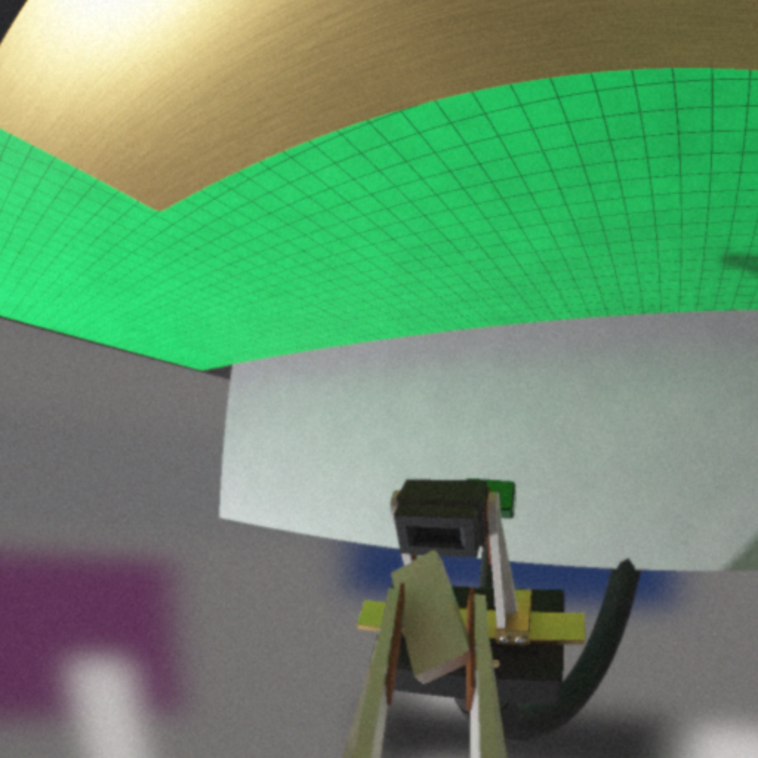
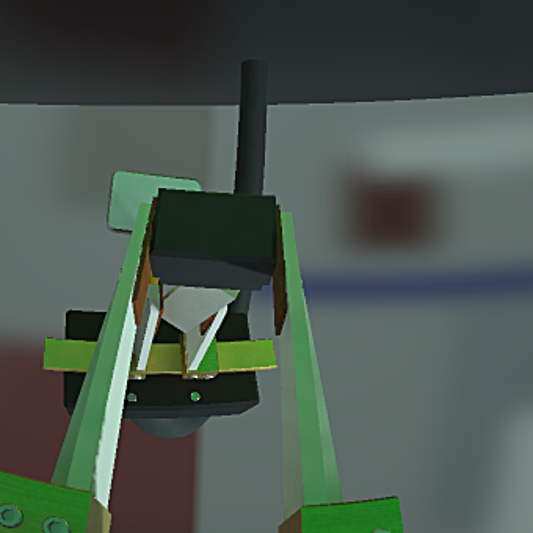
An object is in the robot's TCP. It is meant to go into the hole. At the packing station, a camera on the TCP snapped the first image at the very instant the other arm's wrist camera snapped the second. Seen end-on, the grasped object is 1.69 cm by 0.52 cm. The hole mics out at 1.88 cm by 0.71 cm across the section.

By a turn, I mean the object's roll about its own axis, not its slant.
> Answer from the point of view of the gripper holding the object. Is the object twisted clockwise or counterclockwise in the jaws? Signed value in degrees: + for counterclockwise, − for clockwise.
+30.8
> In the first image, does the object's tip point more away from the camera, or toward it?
Away
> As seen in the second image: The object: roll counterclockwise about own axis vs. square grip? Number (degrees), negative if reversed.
-30.8
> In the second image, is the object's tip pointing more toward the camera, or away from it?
Toward
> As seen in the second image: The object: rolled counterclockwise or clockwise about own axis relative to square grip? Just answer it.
Clockwise
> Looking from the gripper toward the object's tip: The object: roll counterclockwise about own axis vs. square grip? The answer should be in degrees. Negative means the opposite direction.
+30.8
